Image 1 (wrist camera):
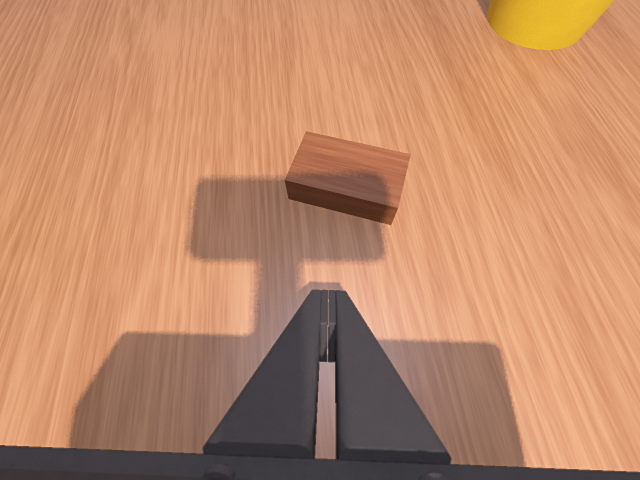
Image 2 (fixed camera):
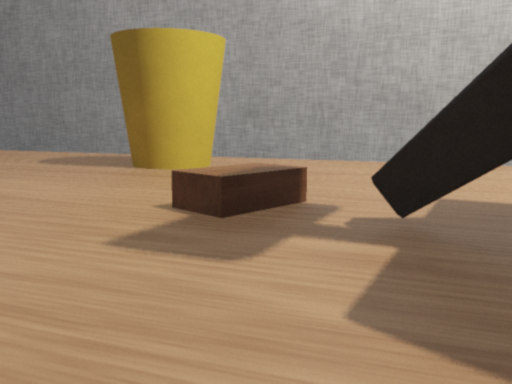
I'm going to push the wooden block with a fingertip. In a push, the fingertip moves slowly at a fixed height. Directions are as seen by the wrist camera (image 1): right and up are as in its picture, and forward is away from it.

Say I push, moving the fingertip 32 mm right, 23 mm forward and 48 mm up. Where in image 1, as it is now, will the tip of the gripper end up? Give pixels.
(400, 184)

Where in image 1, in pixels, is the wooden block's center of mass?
(347, 177)

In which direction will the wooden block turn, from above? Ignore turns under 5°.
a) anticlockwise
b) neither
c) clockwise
a
